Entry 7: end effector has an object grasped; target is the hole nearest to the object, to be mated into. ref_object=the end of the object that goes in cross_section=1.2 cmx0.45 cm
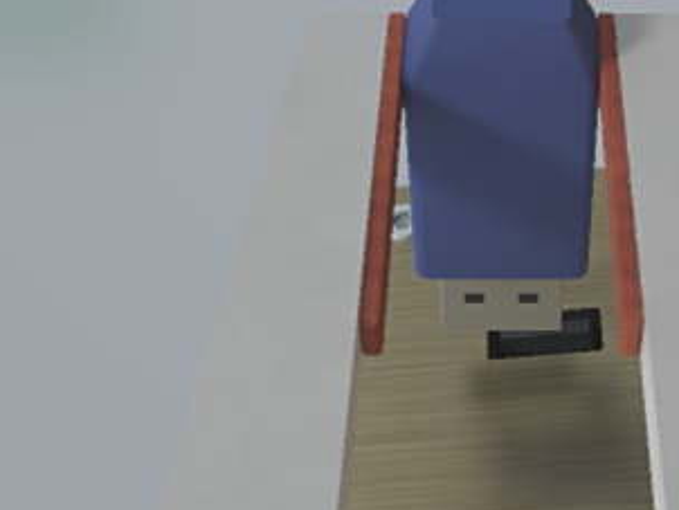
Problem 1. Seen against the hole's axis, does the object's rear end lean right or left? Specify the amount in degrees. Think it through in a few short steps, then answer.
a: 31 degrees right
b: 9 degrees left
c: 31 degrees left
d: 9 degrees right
Tip at (501, 311)
30 mm back along its center line: (501, 113)
If it were straight, that would be at (454, 141)
The difference has a component of 52.4 px right
At about 11.47 px/mm, that's 52.4 / 11.47 = 4.6 mm
Its rear end leans asin(4.6 / 30) = 9° that way, so its tip points left
=> d
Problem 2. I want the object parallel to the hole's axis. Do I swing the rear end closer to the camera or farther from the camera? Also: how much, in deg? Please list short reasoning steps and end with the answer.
If it were straight, the object would be seen about 29° from end-on
It's seen about 33° from end-on
Its rear end leans 33 - 29 = 4° farther from the camera, so its tip points closer to the camera
=> closer, 4 degrees
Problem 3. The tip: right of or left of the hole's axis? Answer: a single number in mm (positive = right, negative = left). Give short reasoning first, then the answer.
Tip at (501, 311), hole at (544, 333)
Gap along the axis ≈ 7.6 mm
Pushed straight in, it lands at (511, 346)
Its miss has a component of 35.3 px left
Scale that way ≈ 9.46 px/mm
Offset = 35.3 / 9.46 = 3.7 mm
=> -3.7
